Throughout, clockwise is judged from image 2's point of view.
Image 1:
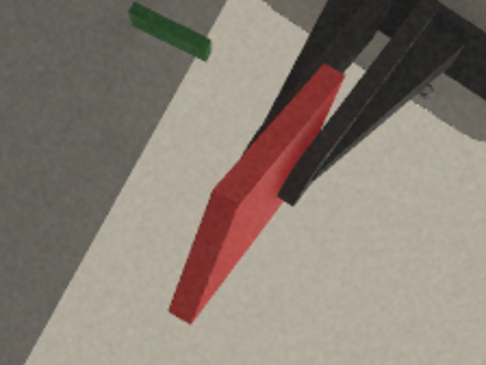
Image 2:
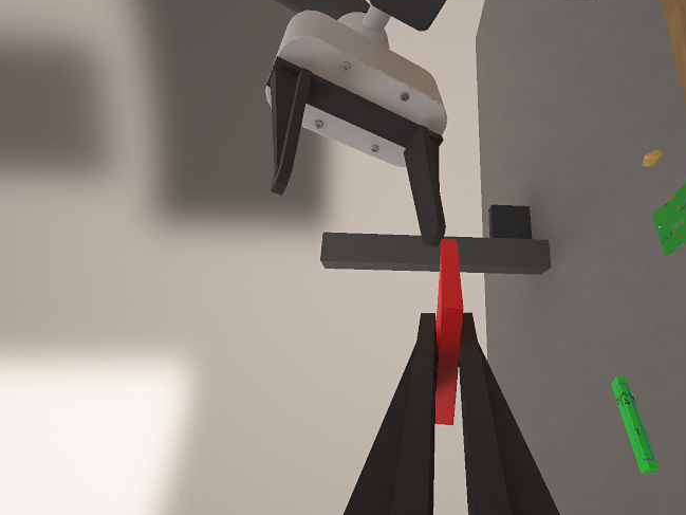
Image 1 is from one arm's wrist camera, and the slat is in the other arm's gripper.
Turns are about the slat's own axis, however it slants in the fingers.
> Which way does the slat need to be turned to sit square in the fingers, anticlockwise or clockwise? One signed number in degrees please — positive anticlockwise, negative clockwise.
5
